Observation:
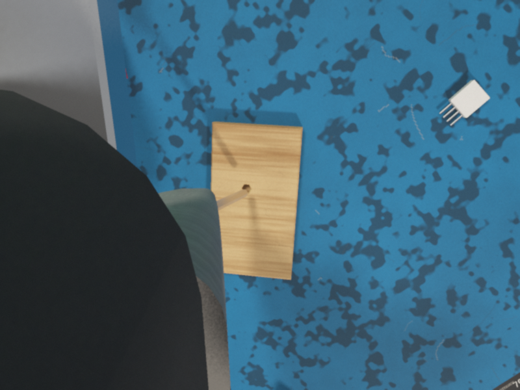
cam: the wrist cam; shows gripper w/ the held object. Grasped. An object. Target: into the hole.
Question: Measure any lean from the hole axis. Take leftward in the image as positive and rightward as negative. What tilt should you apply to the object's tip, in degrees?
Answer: 10°
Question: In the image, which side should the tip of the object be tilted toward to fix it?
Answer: Left
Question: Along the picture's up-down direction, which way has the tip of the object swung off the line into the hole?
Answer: Downward
